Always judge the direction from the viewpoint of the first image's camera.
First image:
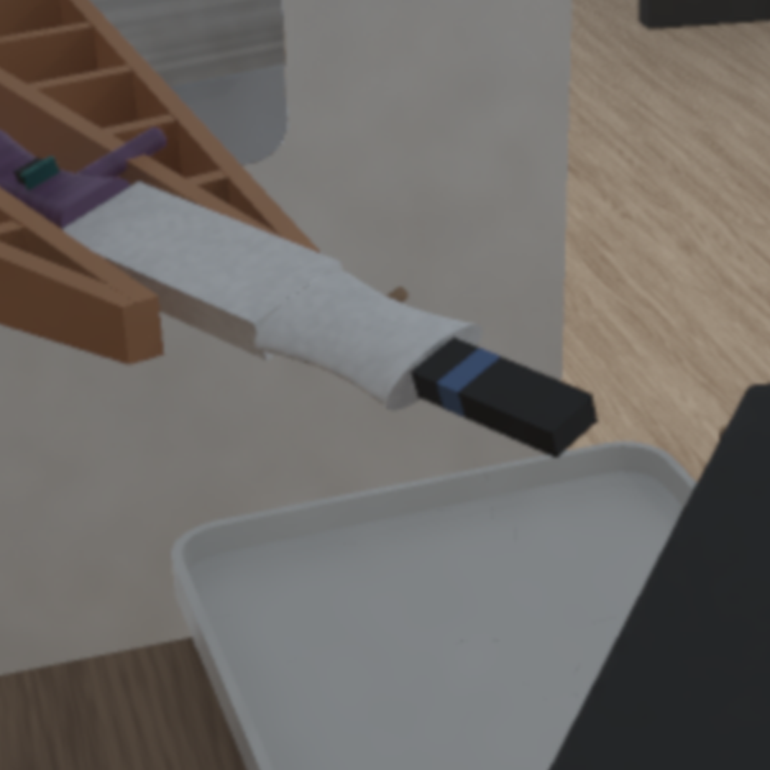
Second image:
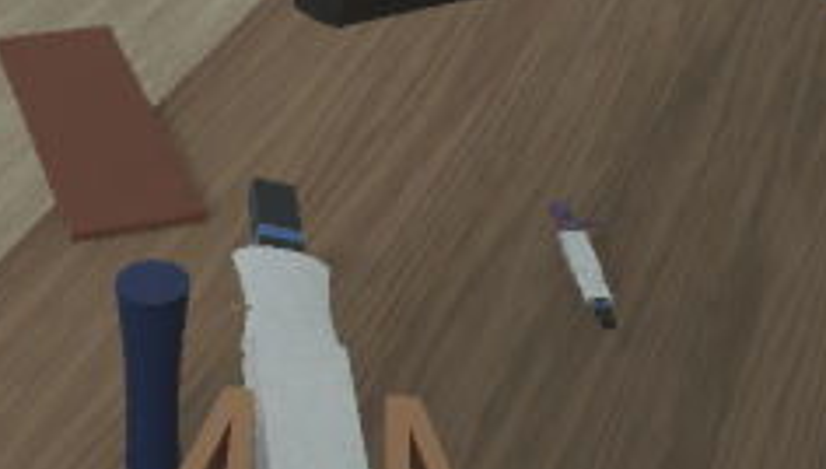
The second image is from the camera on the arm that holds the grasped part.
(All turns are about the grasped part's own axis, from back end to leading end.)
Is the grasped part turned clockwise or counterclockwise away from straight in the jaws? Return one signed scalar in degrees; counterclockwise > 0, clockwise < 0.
+15
